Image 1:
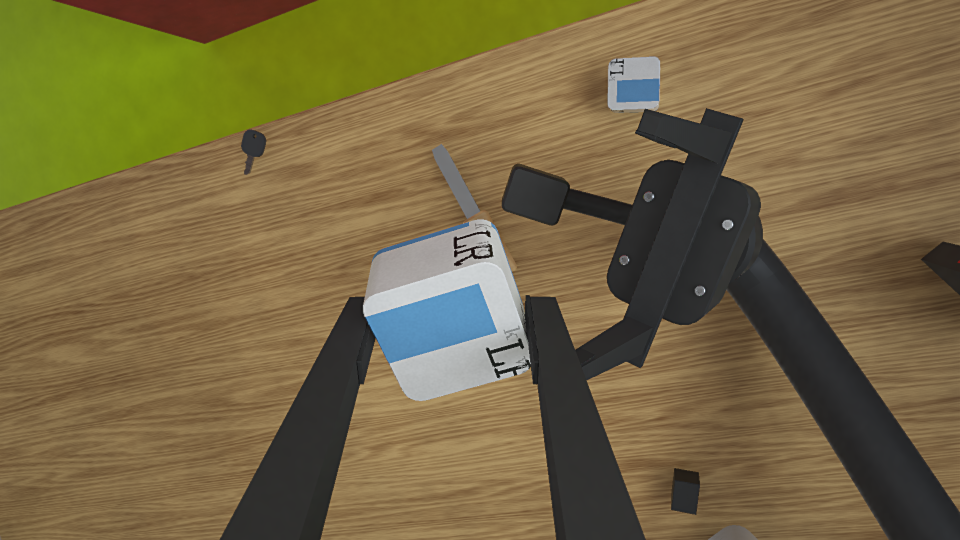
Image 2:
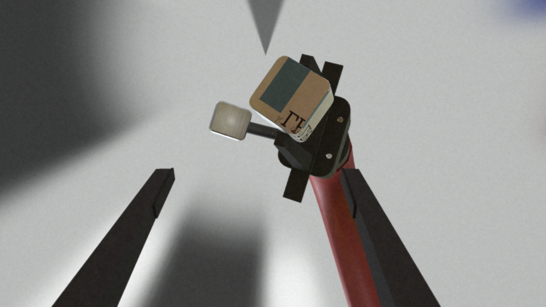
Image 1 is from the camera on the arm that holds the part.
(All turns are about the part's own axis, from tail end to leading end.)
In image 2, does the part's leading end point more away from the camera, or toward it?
toward
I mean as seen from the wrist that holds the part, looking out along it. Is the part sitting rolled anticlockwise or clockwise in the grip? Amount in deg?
18° anticlockwise
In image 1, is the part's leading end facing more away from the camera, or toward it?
away
